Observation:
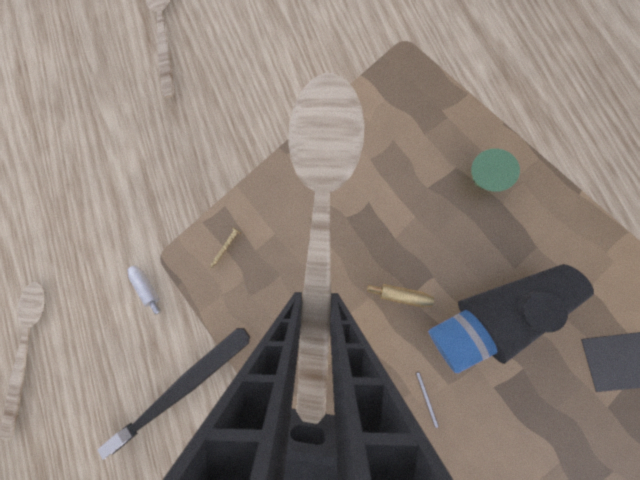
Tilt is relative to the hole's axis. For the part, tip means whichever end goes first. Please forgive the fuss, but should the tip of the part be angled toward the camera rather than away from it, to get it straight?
No
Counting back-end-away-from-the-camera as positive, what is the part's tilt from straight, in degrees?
4 degrees
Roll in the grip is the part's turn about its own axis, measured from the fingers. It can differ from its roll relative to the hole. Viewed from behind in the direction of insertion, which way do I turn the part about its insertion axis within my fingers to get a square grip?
Anticlockwise
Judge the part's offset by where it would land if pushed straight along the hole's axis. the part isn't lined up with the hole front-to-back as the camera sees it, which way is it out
back, away from the camera
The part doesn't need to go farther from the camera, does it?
No, it doesn't.
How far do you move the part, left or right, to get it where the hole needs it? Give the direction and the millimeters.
1 mm left
